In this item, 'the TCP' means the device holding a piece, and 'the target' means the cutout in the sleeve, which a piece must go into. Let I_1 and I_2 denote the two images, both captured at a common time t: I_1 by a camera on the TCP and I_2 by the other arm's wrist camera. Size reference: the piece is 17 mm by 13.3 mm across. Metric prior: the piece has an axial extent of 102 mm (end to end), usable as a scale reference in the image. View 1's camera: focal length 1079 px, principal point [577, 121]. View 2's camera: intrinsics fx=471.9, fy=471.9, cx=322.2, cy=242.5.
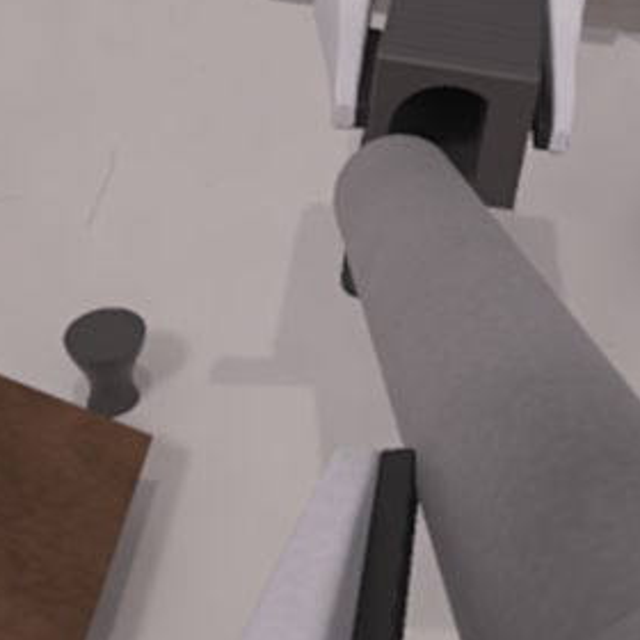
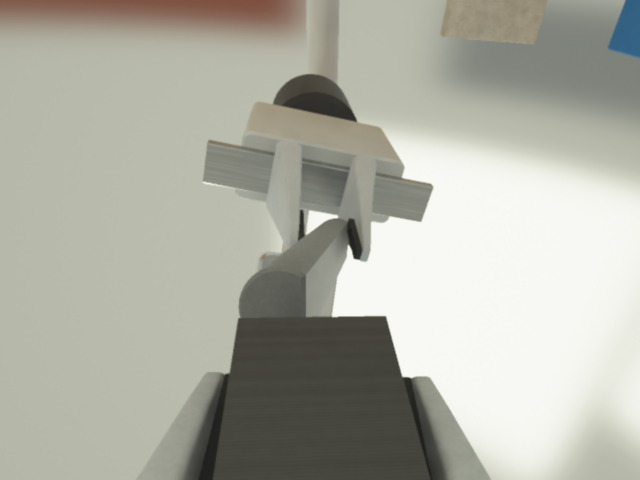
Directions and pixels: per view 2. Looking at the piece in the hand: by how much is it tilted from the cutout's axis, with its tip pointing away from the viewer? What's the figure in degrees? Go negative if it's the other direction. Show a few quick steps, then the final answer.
Tip at [280, 310]
50 mm back along its center line: [317, 262]
If it were straight, that would be at [284, 199]
The difference has a component of 55.4 px away from the viewer
At about 3.04 px/mm, that's 55.4 / 3.04 = 18.2 mm
Its tail end leans asin(18.2 / 50) = 21° that way, so its tip points toward the viewer
So: -21
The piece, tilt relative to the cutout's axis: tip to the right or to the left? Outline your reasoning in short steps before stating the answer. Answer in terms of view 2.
Tip at [280, 310]
50 mm back along its center line: [317, 262]
If it were straight, that would be at [284, 199]
The difference has a component of 33.2 px to the right
At about 3.47 px/mm, that's 33.2 / 3.47 = 9.6 mm
Its tail end leans asin(9.6 / 50) = 11° that way, so its tip points to the left
So: left
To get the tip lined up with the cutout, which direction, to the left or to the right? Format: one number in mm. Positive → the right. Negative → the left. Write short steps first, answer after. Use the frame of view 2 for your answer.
Tip at [280, 310], cutout at [312, 369]
Gap along the axis ≈ 13.7 mm
Pushed straight in, it lands at [278, 362]
Its miss has a component of 33.7 px to the left
Scale that way ≈ 5.99 px/mm
Offset = 33.7 / 5.99 = 5.6 mm
So: 5.6
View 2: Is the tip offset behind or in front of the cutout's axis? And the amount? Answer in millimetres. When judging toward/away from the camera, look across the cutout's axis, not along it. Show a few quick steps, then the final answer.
Tip at [280, 310], cutout at [312, 369]
Gap along the axis ≈ 13.7 mm
Pushed straight in, it lands at [278, 362]
Its miss has a component of 7.7 px toward the viewer
Scale that way ≈ 4.39 px/mm
Offset = 7.7 / 4.39 = 1.8 mm
So: 1.8 mm in front
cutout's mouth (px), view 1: [447, 137]
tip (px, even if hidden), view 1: [397, 196]
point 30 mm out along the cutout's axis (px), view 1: [430, 267]
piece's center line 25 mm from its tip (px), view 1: [426, 252]
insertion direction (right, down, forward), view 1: [-0.03, -0.51, 0.86]
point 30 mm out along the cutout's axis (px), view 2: [307, 270]
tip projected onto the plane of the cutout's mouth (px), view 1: [407, 141]
